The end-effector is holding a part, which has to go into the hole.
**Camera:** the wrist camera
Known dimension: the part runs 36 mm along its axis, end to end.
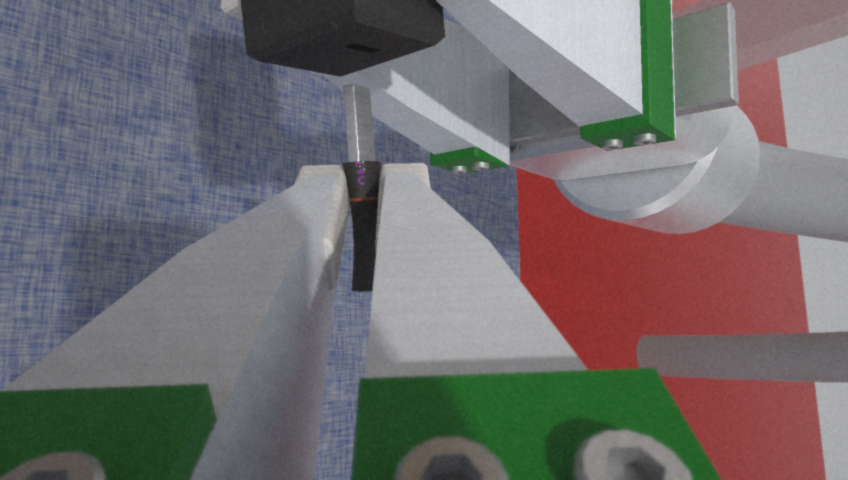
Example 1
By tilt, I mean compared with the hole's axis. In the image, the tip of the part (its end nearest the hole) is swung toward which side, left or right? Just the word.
right
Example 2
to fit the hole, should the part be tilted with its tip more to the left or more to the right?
left
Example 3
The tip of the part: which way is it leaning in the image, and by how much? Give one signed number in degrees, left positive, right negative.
-2°
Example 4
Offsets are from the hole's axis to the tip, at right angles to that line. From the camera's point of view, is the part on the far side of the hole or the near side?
The far side
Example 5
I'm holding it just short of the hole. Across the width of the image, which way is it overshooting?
To the left.
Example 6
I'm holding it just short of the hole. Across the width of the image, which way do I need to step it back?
To the right.
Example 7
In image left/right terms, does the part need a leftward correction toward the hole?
No
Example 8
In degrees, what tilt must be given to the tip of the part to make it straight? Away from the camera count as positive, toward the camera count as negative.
+2°
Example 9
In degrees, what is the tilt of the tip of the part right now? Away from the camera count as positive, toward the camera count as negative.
-2°
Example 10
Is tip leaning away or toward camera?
toward
